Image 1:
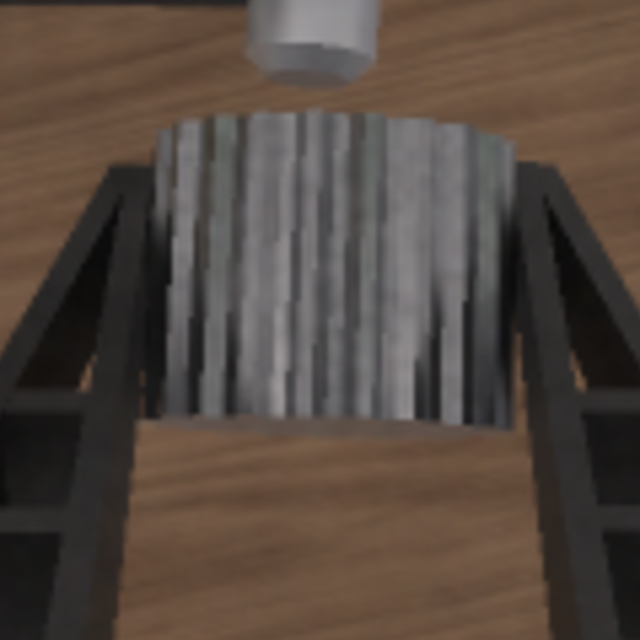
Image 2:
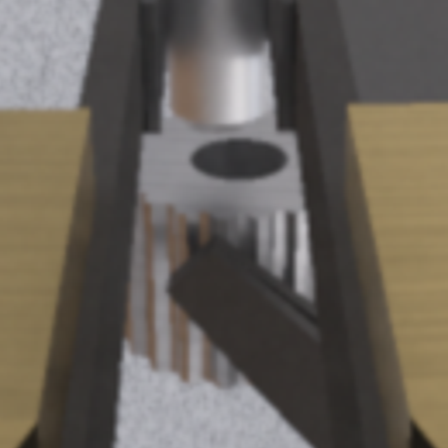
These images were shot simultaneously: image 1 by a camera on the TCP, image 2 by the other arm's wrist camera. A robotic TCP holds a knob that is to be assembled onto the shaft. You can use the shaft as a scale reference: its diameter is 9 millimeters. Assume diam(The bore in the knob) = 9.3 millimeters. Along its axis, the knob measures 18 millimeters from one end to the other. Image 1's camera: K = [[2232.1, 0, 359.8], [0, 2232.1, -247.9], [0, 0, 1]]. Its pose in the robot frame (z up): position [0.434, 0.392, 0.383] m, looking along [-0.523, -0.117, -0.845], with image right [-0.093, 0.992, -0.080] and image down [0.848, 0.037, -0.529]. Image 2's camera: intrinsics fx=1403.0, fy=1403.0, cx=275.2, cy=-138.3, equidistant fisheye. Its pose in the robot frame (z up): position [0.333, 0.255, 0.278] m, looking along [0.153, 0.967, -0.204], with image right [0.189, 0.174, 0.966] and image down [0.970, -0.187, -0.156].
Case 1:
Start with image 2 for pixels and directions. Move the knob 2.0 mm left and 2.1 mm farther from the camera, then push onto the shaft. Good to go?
No. That move goes the wrong way. Tilt the knob's rear end 2.7 degrees closer to the camera, pivoting on its leading end. Shift the knob 2.0 mm left and 2.1 mm closer to the camera. Then guide it straight on.
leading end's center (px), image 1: (335, 145)
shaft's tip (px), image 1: (307, 79)
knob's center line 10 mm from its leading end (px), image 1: (330, 299)
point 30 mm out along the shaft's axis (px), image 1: (268, 547)
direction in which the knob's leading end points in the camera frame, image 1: [0.03, -0.94, 0.34]
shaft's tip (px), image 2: (217, 121)
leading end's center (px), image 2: (239, 158)
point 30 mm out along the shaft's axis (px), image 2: (219, 398)
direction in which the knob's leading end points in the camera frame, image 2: [0.01, -0.97, -0.24]
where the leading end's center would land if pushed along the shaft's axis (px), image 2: (239, 113)
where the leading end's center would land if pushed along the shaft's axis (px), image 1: (341, 77)
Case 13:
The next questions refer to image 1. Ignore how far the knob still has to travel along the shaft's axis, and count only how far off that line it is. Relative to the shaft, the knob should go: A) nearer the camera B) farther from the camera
B
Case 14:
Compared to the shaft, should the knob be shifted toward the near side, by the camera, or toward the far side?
Toward the far side, 1.8 mm.
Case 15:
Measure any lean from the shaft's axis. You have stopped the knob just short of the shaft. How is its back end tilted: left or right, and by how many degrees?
Right, 2.7°
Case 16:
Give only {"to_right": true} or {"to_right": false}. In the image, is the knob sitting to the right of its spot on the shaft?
{"to_right": true}
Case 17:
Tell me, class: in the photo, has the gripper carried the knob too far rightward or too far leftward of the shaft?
It has carried it too far rightward.
